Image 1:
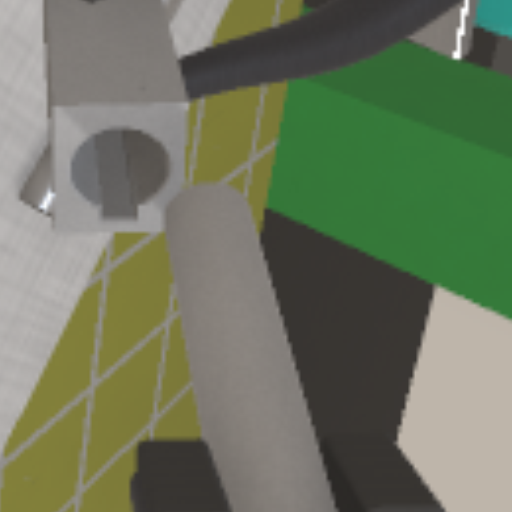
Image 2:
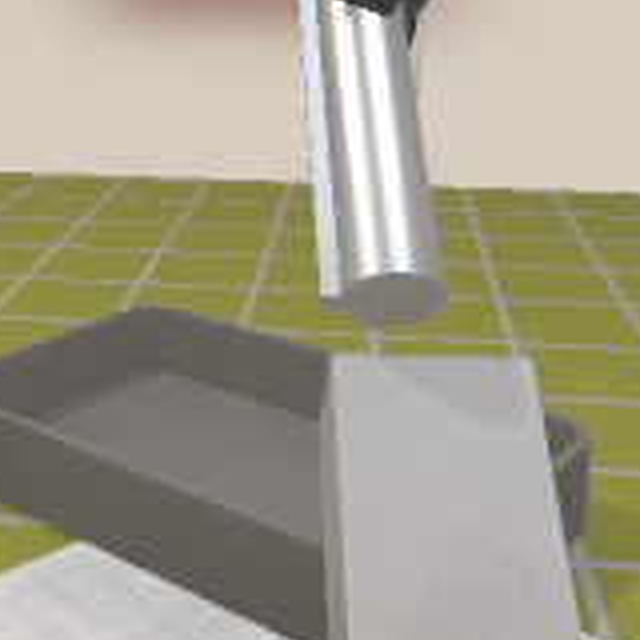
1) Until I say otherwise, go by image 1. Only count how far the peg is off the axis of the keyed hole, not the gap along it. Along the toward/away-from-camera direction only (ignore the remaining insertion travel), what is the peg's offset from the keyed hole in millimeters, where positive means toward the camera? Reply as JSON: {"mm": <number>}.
{"mm": -6}
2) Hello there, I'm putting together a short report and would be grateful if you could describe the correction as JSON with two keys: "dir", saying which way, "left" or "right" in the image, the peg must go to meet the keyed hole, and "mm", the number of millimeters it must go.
{"dir": "left", "mm": 10}
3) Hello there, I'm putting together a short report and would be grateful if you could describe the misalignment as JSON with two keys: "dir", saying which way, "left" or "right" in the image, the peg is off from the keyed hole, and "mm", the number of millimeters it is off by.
{"dir": "right", "mm": 10}
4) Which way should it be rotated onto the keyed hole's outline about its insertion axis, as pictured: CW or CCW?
CCW
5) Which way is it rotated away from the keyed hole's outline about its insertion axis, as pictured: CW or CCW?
CW
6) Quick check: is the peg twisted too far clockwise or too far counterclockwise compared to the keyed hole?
clockwise
